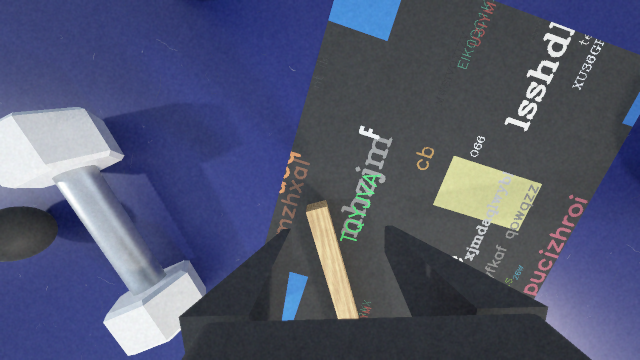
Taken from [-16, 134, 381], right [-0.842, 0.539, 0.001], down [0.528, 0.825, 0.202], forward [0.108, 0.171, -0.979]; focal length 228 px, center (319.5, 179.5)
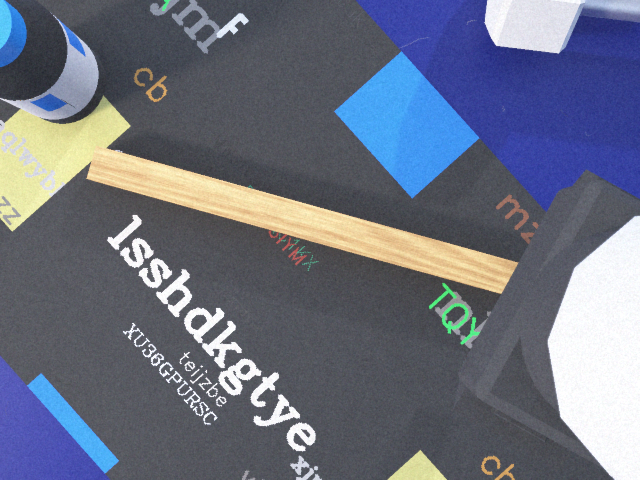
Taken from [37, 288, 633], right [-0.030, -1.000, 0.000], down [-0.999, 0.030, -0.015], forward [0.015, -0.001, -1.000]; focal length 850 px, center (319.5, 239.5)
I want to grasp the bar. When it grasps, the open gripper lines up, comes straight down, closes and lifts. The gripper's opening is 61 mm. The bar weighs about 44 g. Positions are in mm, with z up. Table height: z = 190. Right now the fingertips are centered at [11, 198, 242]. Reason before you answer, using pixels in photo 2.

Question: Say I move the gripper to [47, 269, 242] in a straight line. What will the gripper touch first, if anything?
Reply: Path of the gripper's tip: [517, 304] to [362, 230]
Height above the table: 52 mm to 52 mm
Nothing is in the way.
Answer: Nothing
